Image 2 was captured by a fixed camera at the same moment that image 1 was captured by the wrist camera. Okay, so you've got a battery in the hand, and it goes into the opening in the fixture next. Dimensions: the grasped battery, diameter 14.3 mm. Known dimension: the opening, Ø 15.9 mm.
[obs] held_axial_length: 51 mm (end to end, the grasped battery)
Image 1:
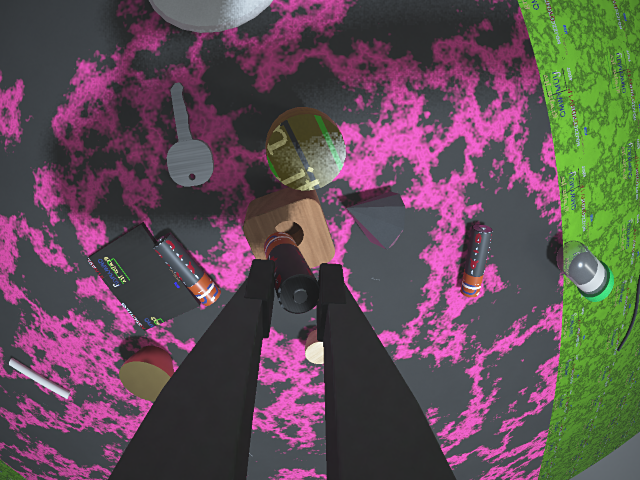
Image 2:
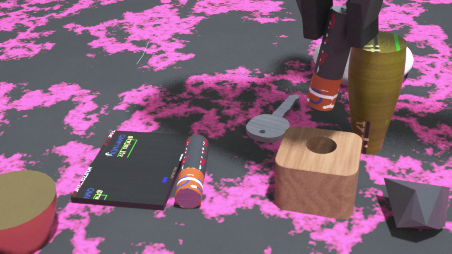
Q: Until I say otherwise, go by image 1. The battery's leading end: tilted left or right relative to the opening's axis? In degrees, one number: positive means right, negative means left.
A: -8
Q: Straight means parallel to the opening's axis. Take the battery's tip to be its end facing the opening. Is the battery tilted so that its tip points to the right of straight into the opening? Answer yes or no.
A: no
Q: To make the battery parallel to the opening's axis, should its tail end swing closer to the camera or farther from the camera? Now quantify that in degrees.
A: 8° farther
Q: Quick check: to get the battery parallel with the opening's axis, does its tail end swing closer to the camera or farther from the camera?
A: farther
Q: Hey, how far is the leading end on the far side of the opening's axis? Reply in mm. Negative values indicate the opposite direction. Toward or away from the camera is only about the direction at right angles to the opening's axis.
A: -4.2
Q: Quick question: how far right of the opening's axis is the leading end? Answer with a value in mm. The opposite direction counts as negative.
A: -4.3
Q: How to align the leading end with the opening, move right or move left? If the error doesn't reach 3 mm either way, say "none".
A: right
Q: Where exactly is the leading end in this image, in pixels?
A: (279, 246)
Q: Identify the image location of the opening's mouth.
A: (288, 235)
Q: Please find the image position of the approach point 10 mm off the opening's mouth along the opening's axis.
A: (288, 244)
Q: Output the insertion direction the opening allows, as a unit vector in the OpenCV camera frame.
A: [-0.09, -0.46, 0.88]
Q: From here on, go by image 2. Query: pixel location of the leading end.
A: (319, 104)
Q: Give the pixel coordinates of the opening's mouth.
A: (321, 145)
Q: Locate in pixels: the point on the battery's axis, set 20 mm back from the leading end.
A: (329, 68)
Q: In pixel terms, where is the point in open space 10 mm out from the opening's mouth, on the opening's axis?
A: (322, 129)
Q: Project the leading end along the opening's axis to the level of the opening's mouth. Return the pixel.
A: (317, 138)
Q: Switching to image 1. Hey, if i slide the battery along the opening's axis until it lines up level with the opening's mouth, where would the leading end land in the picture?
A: (279, 227)
